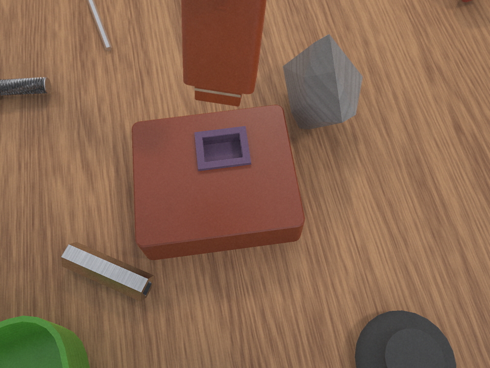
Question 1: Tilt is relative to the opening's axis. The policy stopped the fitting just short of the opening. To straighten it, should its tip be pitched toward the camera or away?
Its tip should be pitched away from the camera.
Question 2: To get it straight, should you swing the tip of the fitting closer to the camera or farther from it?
farther
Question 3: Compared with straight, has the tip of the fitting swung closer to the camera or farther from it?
closer
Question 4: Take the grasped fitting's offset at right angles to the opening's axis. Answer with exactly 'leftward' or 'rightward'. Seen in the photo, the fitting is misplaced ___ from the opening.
rightward
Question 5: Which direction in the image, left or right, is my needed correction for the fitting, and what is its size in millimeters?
Left, 2 mm
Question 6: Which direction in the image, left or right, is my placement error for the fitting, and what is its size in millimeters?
Right, 2 mm
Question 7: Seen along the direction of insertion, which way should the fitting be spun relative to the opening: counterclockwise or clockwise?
It should be spun counterclockwise.
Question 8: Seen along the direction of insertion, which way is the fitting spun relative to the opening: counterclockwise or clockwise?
It's spun clockwise.
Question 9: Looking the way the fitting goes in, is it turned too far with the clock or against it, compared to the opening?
With it
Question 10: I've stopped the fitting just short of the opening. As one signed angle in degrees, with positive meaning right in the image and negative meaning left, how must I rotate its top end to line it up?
-8°
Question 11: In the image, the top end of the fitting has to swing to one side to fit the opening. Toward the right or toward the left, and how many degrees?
Toward the left, 8°
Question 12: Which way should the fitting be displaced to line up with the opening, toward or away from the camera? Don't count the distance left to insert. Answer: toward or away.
away
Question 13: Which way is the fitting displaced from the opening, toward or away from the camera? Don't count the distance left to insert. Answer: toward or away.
toward
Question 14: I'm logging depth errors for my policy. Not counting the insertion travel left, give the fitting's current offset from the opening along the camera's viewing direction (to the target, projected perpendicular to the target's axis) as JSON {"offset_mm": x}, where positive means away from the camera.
{"offset_mm": -7}
